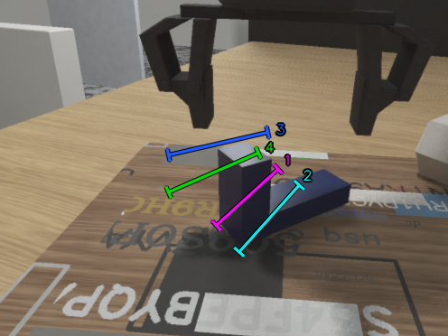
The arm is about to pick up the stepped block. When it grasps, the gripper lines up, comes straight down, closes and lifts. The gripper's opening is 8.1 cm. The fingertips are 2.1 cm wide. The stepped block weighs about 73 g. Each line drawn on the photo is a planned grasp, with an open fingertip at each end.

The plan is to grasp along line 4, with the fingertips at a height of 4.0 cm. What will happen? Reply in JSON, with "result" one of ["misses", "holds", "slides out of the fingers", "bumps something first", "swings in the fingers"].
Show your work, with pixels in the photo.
Open fingertips: [168, 192] and [258, 152]
Way in: clear.
The fingers overlap it by 1.9 cm from their tips.
Width at the pads: 2.1 cm
Once gripped, the pads press on it about 5° from head-on.
Weight: about 73 g
Center of mass: [273, 196], 3.0 cm horizontally from the middle of where it's gripped
The pads can hold that.
Answer: {"result": "holds"}
